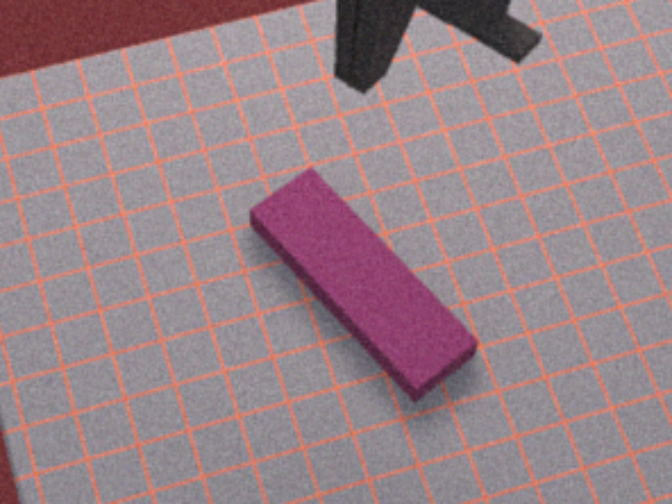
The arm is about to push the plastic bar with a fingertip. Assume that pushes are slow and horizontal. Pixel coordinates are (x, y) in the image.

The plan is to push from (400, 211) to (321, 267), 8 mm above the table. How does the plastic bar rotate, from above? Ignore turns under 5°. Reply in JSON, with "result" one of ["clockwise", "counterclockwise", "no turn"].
{"result": "counterclockwise"}
